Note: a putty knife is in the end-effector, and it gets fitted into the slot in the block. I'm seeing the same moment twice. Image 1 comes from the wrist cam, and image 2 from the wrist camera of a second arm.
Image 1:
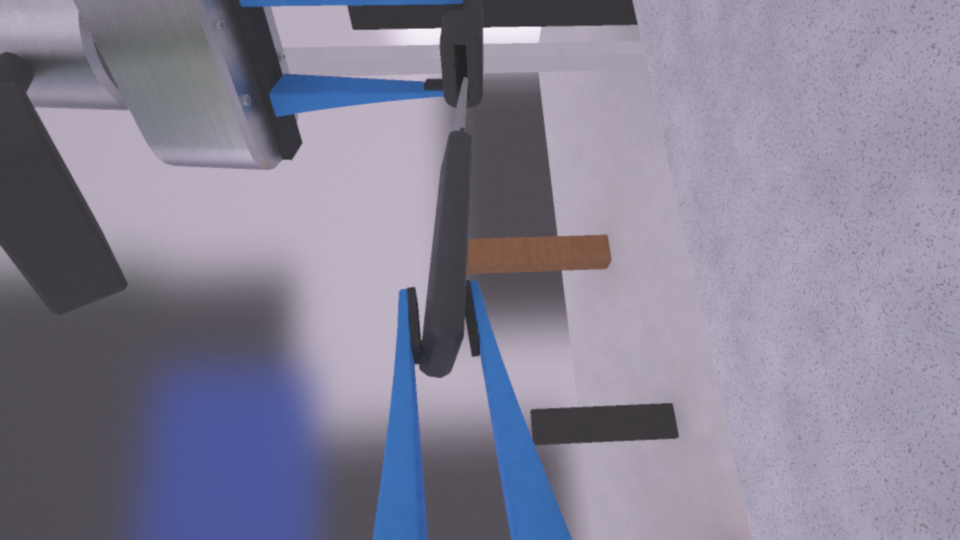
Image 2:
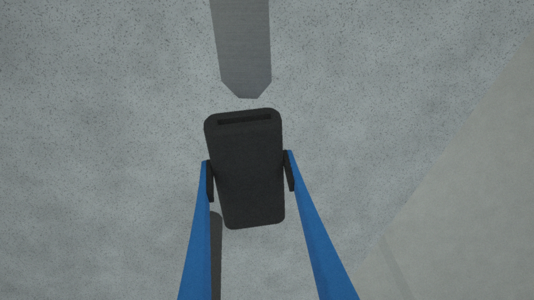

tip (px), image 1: (461, 91)
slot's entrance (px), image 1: (461, 74)
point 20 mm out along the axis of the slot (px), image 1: (460, 98)
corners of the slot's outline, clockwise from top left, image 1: (454, 45), (466, 45), (468, 100), (457, 100)
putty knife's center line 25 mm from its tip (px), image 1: (458, 124)
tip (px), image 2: (248, 98)
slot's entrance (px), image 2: (244, 118)
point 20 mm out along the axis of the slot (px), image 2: (239, 75)
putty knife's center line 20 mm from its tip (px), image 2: (243, 52)
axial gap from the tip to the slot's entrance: 9.6 mm
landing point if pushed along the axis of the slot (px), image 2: (250, 117)
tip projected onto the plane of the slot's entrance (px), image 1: (462, 80)

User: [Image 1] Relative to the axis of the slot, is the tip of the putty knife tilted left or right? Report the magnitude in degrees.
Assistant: 0.3° right

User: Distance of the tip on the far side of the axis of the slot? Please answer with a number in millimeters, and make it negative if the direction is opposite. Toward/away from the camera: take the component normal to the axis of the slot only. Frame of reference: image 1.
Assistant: +2.6

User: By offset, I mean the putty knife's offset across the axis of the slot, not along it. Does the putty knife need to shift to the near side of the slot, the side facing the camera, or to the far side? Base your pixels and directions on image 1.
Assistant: near

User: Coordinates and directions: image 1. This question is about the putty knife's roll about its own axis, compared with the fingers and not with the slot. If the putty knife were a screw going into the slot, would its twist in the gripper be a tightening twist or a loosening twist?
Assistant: It would be a tightening twist of 15.5 degrees.

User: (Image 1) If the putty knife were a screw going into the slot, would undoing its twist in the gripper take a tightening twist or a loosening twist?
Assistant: It would take a loosening twist of 15.5 degrees.

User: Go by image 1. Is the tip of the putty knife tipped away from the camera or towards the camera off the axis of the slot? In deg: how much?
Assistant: 0.6° towards

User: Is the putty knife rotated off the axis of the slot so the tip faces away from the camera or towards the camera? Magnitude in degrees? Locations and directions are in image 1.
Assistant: 0.6° towards

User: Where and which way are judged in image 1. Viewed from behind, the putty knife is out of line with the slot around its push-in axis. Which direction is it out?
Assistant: Clockwise

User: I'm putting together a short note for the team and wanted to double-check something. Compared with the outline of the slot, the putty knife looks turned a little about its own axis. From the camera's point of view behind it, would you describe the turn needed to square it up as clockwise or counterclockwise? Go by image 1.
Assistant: Counterclockwise
